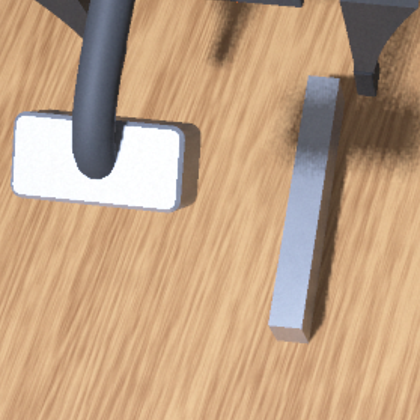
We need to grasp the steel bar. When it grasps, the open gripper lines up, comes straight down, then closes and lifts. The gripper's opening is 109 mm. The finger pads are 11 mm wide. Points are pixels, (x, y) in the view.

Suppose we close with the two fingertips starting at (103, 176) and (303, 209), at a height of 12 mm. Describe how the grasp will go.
A finger hits the steel bar on the way in.
